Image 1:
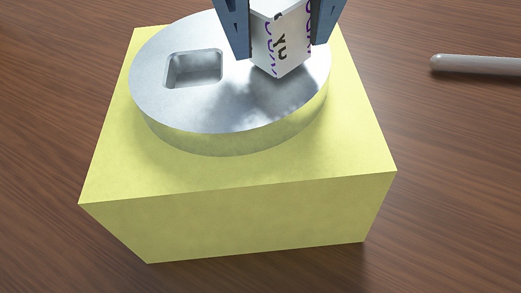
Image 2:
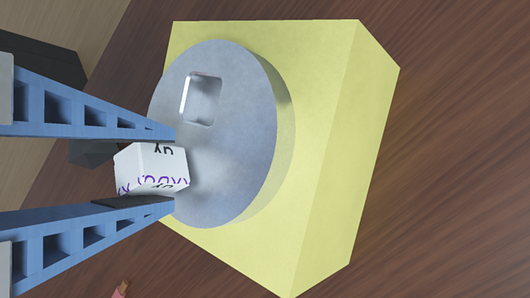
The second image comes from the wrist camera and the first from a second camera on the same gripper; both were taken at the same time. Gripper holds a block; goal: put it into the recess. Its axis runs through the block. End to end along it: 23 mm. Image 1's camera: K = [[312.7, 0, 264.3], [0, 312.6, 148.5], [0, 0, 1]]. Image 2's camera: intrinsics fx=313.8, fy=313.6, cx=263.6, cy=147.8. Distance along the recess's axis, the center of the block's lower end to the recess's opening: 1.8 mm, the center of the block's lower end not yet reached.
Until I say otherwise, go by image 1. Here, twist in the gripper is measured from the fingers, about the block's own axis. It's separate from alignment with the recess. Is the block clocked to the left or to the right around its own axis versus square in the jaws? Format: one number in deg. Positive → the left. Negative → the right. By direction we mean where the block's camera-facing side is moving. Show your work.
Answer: Across its leading end, its midline runs from [264, 69] to [295, 49]
Square in the fingers, that would run from [260, 65] to [299, 53]
So it's rolled about 23° to the right
Answer: -23
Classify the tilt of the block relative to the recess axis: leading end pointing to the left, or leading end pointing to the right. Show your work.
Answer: Leading end at [279, 59]
20 mm back along its center line: [273, 7]
If it were straight, that would be at [277, 6]
The difference has a component of 4.1 px to the left
At about 3.15 px/mm, that's 4.1 / 3.15 = 1.3 mm
Its back end leans asin(1.3 / 20) = 4° that way, so its leading end points to the right
Answer: Right
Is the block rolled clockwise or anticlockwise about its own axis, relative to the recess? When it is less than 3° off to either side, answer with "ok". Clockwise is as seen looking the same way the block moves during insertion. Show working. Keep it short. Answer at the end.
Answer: Across its leading end, its midline runs from [264, 69] to [295, 49]
Matched to the recess, that would run from [259, 62] to [300, 56]
So it's rolled about 36° anticlockwise
Answer: Anticlockwise
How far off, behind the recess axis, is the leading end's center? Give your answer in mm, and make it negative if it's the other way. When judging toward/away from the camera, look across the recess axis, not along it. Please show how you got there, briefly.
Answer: Image 1: leading end at [279, 59], recess at [193, 67]
Image 2: leading end at [175, 172], recess at [199, 99]
Let g be the gap along the axis, d the offset away from image 1's camera, and s the offset to the right in image 1
s ≈ 32.2 mm
In image 1 it looks -5.0 mm out along the axis: 0.81 g + 0.57 d - 0.09 s = -5.0
In image 2 it looks 2.9 mm out along the axis: 0.76 g - 0.65 d - 0.08 s = 2.9
Solving: g = 1.8 mm, d = -6.3 mm
Answer: -6.3
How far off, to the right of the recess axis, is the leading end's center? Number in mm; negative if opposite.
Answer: 32.2
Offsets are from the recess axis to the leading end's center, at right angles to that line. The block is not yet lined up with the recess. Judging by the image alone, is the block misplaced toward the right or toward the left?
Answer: Toward the right
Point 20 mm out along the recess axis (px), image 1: [178, 17]
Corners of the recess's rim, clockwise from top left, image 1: [169, 54], [220, 48], [220, 82], [163, 88]
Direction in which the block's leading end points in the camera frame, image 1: [0.14, 0.60, 0.79]
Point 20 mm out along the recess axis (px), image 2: [158, 88]
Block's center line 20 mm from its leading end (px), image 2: [132, 168]
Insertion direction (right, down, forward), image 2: [0.59, 0.07, 0.81]
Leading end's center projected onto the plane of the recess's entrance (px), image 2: [178, 172]
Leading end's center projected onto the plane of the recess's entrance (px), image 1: [280, 63]
